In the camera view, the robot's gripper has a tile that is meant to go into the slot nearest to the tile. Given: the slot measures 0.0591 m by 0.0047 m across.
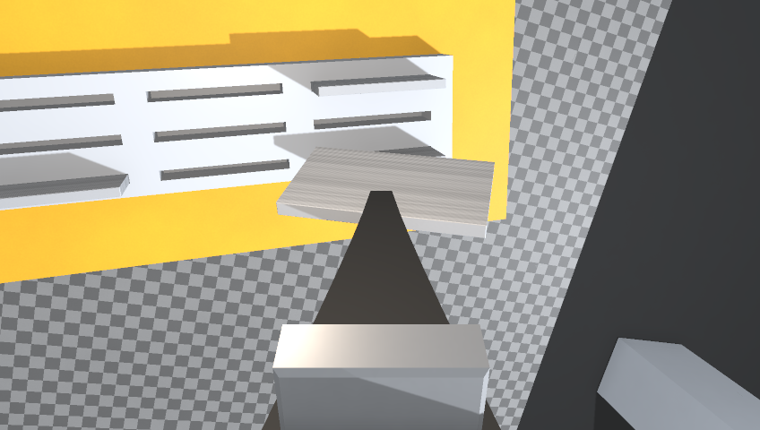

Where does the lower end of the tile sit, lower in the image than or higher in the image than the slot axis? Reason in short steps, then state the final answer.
Leading end at [402, 159], slot at [373, 120]
Gap along the axis ≈ 95.9 mm
Pushed straight in, it lands at [345, 115]
Its miss has a component of 6.2 px toward the top of the picture
Scale that way ≈ 2.06 px/mm
Offset = 6.2 / 2.06 = 3.0 mm
=> Higher
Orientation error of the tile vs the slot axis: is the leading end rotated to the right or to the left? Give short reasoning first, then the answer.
Leading end at [402, 159]
10 mm back along its center line: [396, 174]
If it were straight, that would be at [412, 166]
The difference has a component of 14.2 px to the left
At about 3.1 px/mm, that's 14.2 / 3.1 = 4.6 mm
Its rear end leans asin(4.6 / 10) = 27° that way, so its leading end points to the right
=> Right
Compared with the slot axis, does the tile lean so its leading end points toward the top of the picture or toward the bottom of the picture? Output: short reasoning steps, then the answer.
Leading end at [402, 159]
10 mm back along its center line: [396, 174]
If it were straight, that would be at [412, 166]
The difference has a component of 7.8 px toward the bottom of the picture
At about 3.14 px/mm, that's 7.8 / 3.14 = 2.5 mm
Its rear end leans asin(2.5 / 10) = 14° that way, so its leading end points toward the top of the picture
=> Up
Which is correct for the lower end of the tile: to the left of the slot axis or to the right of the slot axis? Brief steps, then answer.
Leading end at [402, 159], slot at [373, 120]
Gap along the axis ≈ 95.9 mm
Pushed straight in, it lands at [345, 115]
Its miss has a component of 28.7 px to the left
Scale that way ≈ 2.01 px/mm
Offset = 28.7 / 2.01 = 14.3 mm
=> Left
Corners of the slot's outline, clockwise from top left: [313, 119], [430, 110], [430, 120], [314, 129]
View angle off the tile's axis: 30°
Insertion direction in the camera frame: [-0.25, -0.31, 0.92]
